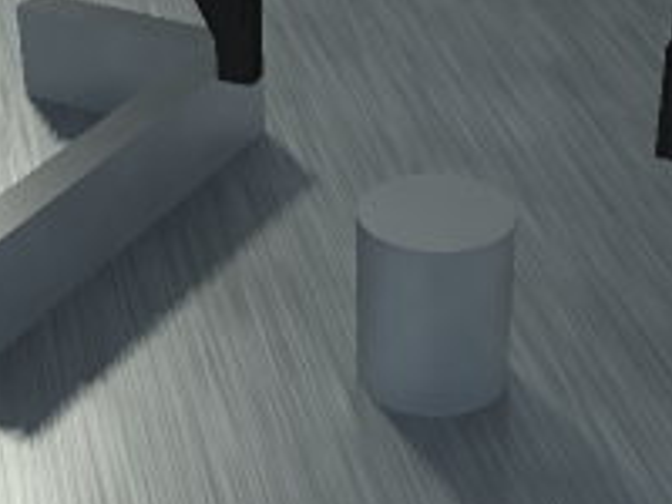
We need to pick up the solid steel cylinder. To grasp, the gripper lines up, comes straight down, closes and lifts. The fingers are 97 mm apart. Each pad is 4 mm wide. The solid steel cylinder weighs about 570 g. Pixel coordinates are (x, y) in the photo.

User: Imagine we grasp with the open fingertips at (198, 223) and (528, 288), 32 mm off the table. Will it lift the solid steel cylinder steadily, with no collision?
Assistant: Yes.
